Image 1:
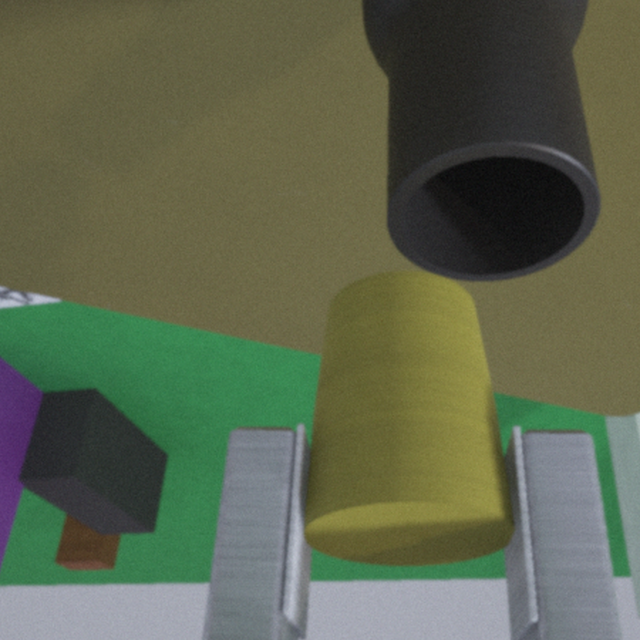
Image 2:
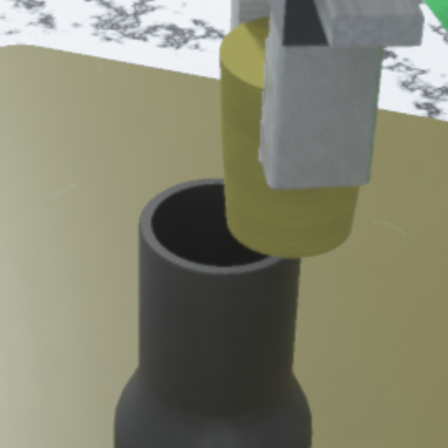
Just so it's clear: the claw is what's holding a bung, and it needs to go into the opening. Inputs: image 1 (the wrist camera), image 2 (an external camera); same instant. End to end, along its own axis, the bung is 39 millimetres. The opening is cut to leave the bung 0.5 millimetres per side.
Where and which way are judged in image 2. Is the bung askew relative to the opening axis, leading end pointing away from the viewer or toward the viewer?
toward

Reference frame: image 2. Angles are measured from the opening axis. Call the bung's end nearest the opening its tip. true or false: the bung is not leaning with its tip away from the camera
true

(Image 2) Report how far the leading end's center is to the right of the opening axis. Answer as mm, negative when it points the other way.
+14.2

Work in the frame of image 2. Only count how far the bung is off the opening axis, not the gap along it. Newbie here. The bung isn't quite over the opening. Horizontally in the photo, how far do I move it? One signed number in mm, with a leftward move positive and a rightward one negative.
+14.2 mm

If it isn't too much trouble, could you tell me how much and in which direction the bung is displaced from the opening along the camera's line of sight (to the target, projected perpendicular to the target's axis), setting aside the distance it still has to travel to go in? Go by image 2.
12.7 mm toward the camera

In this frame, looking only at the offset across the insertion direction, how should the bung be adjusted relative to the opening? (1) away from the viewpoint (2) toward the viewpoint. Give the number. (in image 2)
1

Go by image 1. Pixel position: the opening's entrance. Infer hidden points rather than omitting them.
[491, 221]

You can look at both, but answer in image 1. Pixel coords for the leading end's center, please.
[400, 315]

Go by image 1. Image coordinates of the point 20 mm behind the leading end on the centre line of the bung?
[404, 419]

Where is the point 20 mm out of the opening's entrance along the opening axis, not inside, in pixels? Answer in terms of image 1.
[500, 322]

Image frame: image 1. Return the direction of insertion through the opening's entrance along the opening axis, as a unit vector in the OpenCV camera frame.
[0.04, -0.84, 0.54]

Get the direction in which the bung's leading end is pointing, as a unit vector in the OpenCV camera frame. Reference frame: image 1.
[0.01, -0.84, 0.54]

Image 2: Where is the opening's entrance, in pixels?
[221, 224]

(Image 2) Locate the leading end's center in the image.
[289, 221]

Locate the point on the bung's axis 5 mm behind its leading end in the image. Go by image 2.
[290, 201]

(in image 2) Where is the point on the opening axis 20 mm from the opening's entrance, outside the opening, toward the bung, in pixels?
[224, 145]

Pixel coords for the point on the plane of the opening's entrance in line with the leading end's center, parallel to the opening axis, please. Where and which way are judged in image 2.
[286, 264]

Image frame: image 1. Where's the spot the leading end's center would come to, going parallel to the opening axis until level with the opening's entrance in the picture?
[400, 264]

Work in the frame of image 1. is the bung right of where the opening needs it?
no
